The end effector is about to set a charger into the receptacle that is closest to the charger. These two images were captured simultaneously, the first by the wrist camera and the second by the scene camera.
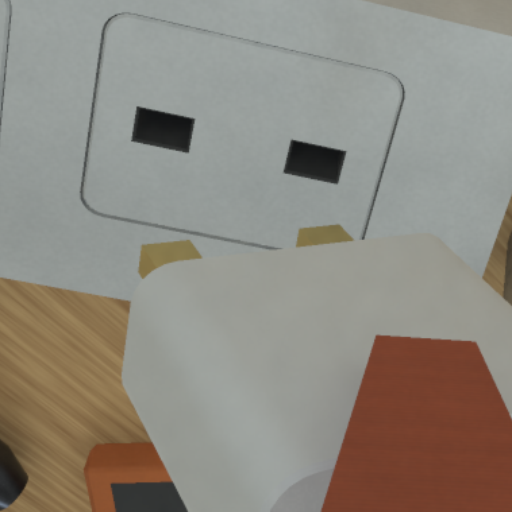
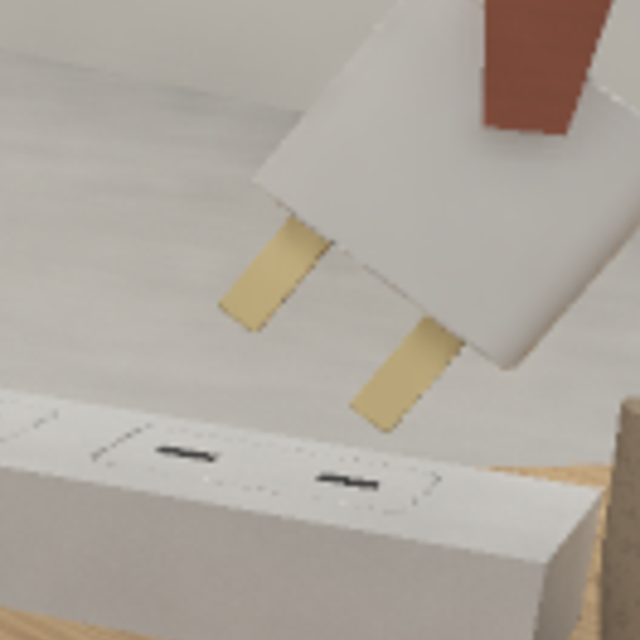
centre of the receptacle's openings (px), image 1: [239, 146]
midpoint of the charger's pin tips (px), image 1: [242, 245]
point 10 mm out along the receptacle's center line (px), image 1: [229, 182]
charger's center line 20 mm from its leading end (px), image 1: [307, 326]
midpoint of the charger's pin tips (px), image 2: [301, 369]
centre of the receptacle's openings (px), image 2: [266, 467]
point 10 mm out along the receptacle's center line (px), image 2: [277, 397]
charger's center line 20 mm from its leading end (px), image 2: [399, 254]
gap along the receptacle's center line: 15.4 mm
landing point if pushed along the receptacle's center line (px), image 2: [284, 478]
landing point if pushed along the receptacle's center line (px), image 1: [256, 184]

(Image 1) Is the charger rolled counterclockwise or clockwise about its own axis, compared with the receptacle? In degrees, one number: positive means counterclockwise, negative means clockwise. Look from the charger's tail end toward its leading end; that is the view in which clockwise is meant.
1.1

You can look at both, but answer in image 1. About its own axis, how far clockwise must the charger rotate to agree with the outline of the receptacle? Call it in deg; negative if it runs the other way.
1.1

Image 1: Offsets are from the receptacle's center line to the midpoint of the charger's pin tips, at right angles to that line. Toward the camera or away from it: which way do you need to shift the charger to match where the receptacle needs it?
Toward

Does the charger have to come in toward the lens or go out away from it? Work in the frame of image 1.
in

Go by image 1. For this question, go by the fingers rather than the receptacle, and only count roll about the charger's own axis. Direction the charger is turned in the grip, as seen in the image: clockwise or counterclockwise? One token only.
clockwise

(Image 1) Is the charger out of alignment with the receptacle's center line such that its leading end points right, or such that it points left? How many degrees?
28.9° left

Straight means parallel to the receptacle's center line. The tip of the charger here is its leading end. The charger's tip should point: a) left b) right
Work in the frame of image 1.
b
